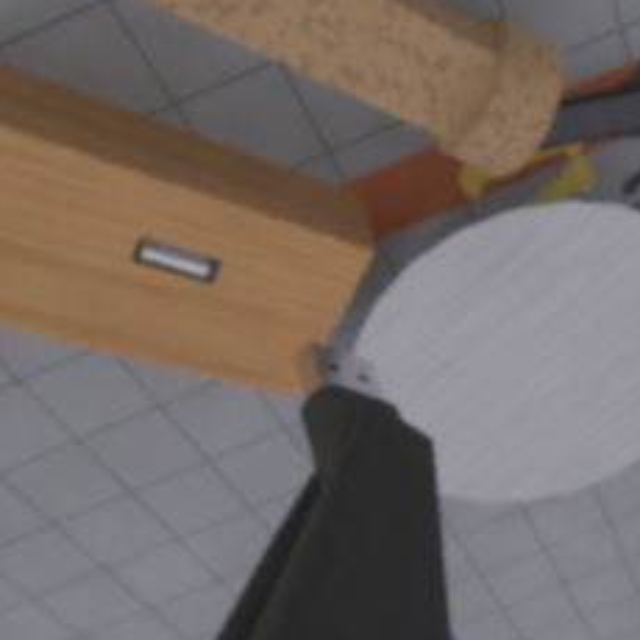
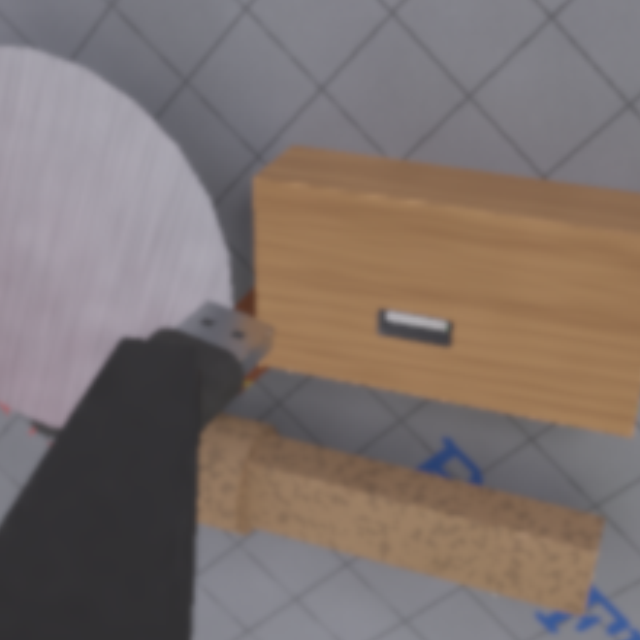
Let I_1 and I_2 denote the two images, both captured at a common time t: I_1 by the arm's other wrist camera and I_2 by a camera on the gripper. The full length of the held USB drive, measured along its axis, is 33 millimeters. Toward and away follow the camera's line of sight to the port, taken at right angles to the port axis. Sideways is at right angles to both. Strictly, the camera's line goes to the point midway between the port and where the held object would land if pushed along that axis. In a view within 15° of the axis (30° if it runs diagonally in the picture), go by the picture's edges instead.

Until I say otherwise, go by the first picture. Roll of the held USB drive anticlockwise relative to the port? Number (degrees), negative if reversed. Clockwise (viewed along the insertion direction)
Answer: -9
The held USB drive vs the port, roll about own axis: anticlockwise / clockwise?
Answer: Clockwise
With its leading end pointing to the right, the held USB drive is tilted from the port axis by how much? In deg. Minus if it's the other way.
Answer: -6
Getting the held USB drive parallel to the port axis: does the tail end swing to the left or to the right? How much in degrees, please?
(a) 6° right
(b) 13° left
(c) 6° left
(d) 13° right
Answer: c
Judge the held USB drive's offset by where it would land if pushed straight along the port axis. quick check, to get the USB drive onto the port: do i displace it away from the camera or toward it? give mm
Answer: toward the camera, 11.8 mm
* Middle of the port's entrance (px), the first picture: (177, 261)
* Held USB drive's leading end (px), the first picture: (333, 359)
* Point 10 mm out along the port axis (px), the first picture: (178, 300)
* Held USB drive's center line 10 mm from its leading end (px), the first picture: (347, 402)
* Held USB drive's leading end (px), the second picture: (240, 324)
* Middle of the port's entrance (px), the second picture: (414, 328)
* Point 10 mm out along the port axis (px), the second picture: (395, 357)
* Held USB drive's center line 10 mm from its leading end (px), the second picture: (206, 354)
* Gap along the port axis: 11.6 mm
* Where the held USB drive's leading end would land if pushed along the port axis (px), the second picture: (269, 292)
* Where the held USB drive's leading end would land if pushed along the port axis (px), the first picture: (325, 314)
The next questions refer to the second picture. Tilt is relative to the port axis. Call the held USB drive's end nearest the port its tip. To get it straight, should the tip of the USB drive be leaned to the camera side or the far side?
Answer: Lean it 4° to the far side.
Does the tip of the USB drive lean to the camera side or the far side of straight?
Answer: It leans to the camera side, by 4°.
